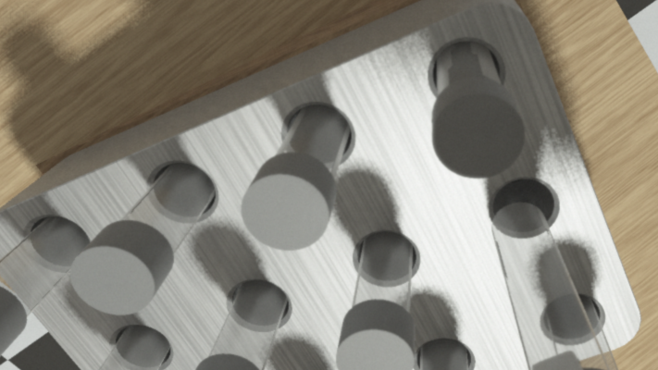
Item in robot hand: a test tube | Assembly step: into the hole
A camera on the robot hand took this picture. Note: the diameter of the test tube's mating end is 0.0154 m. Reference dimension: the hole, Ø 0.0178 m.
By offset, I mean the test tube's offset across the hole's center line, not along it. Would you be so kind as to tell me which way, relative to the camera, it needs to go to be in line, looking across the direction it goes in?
Toward the camera
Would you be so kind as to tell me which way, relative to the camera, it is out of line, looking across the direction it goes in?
Away from the camera
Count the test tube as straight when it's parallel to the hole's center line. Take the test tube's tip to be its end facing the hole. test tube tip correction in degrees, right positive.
2.7
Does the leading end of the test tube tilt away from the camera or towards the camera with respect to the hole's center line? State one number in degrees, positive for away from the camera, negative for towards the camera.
-1.6
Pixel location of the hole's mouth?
(524, 208)
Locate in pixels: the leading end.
(517, 224)
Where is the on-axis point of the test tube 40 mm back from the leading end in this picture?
(552, 323)
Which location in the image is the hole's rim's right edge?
(554, 200)
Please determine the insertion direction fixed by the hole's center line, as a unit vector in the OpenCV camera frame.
[0.01, -0.38, 0.93]
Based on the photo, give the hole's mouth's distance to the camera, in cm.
17.3 cm
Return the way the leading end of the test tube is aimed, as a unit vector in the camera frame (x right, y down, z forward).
[-0.05, -0.39, 0.92]
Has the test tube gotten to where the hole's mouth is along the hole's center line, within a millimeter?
no
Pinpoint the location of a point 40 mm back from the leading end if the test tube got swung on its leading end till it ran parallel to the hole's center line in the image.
(542, 322)
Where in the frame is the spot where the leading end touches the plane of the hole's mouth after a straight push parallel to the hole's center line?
(516, 217)
